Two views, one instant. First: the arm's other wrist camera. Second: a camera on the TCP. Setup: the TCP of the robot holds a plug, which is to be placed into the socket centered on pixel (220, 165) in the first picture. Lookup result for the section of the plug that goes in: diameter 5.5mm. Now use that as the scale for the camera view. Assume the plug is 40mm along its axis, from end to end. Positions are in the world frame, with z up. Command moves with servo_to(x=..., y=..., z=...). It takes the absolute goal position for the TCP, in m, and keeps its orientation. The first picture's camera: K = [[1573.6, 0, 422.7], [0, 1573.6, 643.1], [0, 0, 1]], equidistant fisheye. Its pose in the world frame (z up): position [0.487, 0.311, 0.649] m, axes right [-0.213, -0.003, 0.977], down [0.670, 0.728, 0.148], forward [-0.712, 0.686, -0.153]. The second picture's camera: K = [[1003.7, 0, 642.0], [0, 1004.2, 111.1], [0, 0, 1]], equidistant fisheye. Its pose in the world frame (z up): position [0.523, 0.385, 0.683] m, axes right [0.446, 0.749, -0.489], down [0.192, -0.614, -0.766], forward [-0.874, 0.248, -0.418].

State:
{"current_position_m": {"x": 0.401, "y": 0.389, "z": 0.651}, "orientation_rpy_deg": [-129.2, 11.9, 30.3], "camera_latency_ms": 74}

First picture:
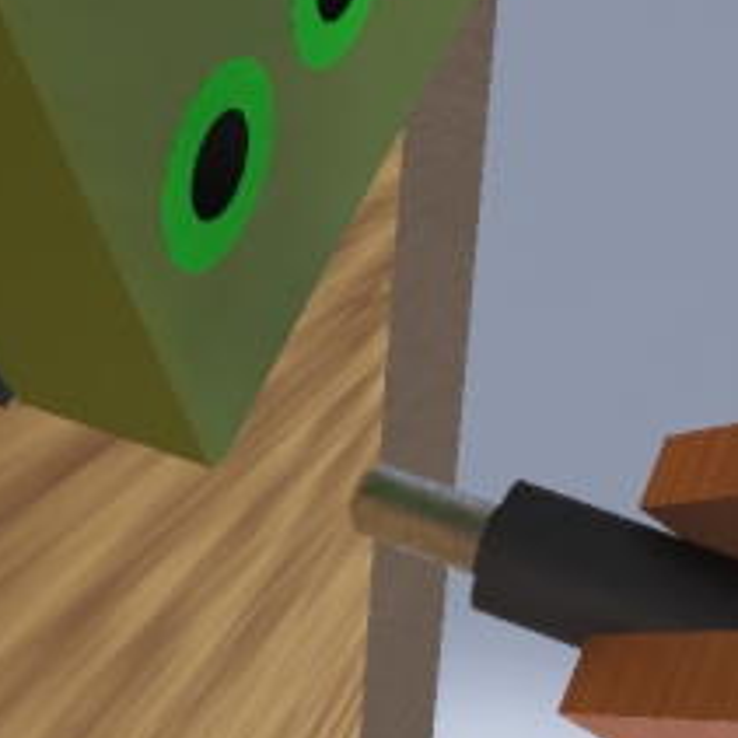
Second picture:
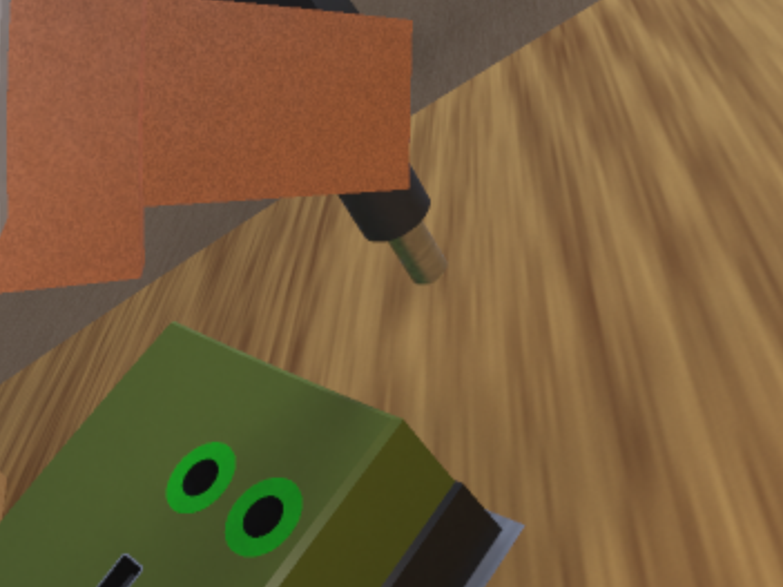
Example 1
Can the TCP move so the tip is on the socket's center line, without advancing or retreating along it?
servo_to(x=0.420, y=0.354, z=0.651)
